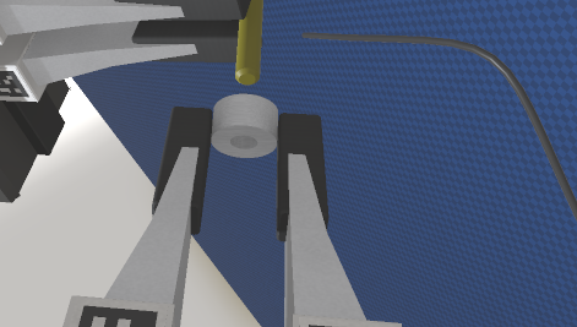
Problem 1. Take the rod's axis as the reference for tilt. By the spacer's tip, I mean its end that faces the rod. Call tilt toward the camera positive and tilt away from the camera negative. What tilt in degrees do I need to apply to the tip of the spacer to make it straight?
-9°
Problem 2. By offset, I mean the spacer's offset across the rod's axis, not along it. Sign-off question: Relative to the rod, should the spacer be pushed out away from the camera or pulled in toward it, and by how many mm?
In toward the camera, 3 mm
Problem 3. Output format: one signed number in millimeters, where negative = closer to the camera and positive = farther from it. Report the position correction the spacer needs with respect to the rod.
-3
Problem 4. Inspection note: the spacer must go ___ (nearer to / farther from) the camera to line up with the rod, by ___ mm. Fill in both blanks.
Nearer to, 3 mm
